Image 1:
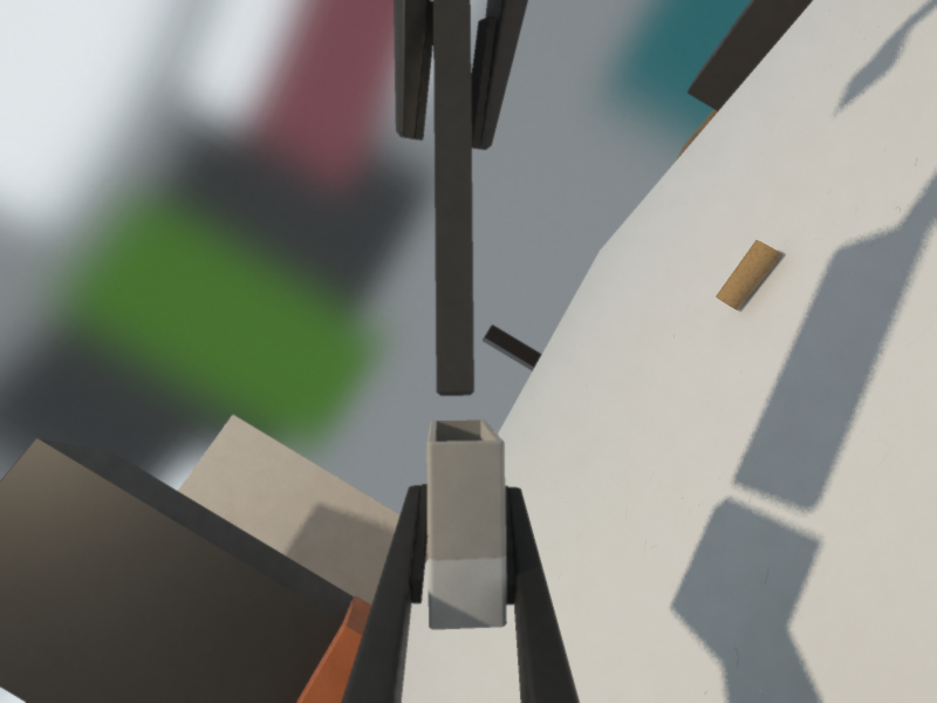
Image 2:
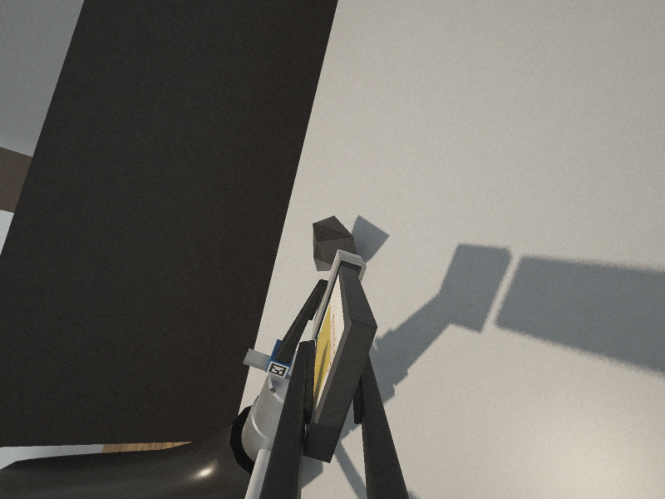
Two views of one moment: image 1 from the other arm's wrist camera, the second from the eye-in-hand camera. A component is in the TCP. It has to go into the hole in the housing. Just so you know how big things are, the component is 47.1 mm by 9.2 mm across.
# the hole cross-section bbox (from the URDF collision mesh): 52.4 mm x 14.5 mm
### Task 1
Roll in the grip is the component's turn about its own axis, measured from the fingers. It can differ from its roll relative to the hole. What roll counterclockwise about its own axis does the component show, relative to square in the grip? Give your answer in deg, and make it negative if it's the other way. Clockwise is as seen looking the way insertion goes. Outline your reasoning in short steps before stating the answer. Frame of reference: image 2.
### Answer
Across its tip, its midline runs from (329, 303) to (341, 307)
Square in the fingers, that would run from (329, 305) to (341, 305)
So it's rolled about 19° clockwise
=> -19
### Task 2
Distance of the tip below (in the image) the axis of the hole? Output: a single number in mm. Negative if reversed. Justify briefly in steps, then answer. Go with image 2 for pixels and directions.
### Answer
Tip at (335, 305), hole at (338, 303)
Gap along the axis ≈ 10.5 mm
Pushed straight in, it lands at (335, 301)
Its miss has a component of 2.2 px toward the top of the picture
Scale that way ≈ 1.59 px/mm
Offset = 2.2 / 1.59 = 1.4 mm
=> -1.4
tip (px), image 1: (453, 392)
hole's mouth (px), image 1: (461, 429)
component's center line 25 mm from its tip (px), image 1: (452, 304)
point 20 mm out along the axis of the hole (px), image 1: (460, 358)
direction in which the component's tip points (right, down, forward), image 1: [0.01, 1.00, -0.03]
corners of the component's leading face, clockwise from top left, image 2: (341, 267), (353, 271), (329, 342), (318, 338)
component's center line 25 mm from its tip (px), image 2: (336, 316)
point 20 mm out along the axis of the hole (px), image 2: (339, 311)
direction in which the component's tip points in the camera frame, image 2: [-0.01, -0.11, 0.99]
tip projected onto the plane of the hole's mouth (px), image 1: (453, 428)
